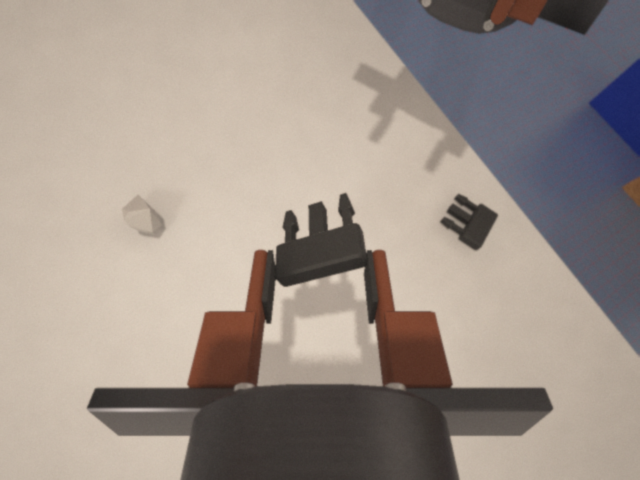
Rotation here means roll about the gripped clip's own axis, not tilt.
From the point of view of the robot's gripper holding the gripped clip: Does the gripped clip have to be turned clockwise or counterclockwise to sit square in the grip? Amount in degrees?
Clockwise, 22°
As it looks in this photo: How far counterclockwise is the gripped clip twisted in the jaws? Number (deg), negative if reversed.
22
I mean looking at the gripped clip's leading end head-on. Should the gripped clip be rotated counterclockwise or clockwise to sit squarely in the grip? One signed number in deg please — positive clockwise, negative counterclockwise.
-22
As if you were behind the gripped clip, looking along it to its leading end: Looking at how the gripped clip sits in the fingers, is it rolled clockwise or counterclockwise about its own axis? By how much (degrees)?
Counterclockwise, 22°
